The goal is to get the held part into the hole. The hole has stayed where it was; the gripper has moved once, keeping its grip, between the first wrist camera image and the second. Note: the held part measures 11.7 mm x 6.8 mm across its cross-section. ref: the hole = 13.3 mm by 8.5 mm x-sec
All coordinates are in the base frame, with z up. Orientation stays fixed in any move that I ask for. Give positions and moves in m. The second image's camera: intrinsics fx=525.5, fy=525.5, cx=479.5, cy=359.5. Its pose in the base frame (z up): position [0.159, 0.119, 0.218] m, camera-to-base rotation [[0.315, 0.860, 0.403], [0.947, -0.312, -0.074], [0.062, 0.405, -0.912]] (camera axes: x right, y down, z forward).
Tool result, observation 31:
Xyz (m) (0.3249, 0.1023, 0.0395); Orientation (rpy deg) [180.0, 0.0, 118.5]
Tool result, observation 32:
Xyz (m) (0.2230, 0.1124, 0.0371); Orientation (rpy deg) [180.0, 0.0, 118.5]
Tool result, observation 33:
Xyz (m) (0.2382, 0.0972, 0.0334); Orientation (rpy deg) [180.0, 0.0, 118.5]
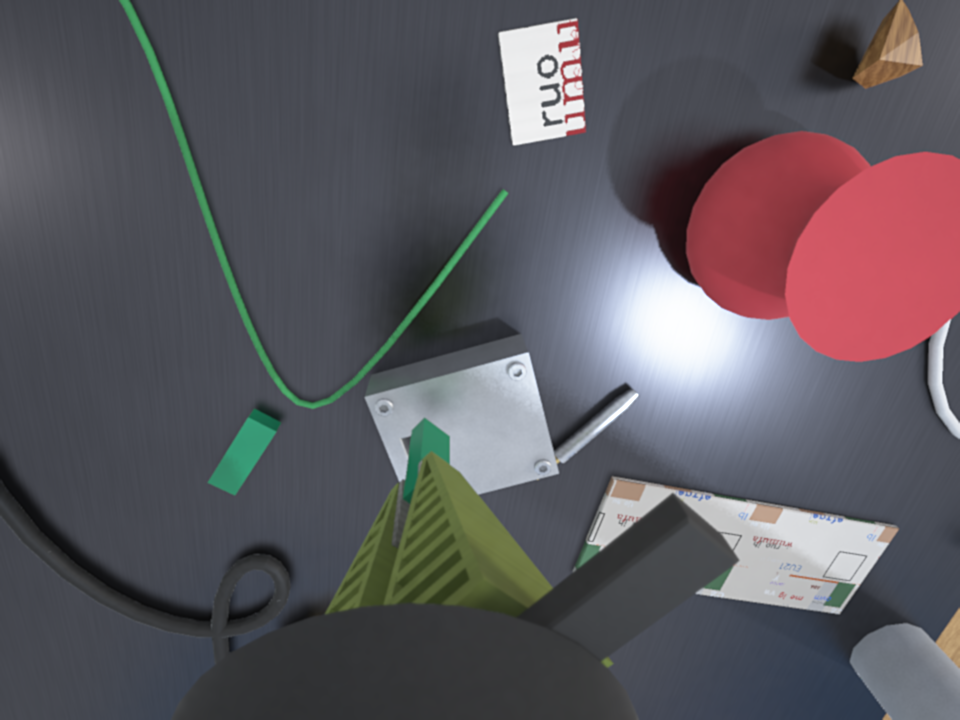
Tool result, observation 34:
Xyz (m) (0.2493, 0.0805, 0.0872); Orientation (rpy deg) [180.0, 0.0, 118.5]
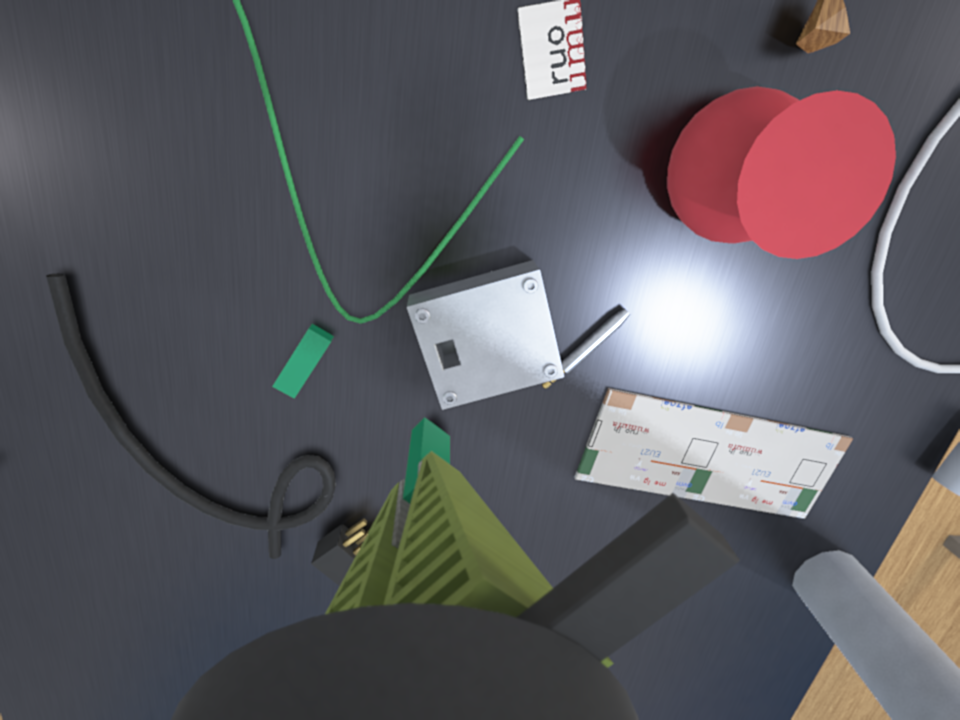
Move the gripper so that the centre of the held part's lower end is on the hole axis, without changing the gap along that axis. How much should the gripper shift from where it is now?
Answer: (0.0003, 0.0067, 0.0000)
